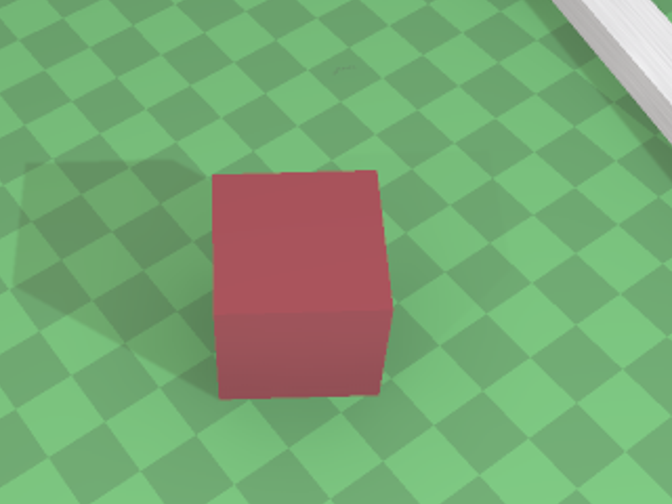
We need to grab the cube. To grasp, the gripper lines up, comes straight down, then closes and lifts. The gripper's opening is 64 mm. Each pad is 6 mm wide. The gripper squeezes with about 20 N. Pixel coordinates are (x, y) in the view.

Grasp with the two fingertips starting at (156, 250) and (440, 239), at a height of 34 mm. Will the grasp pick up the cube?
Yes
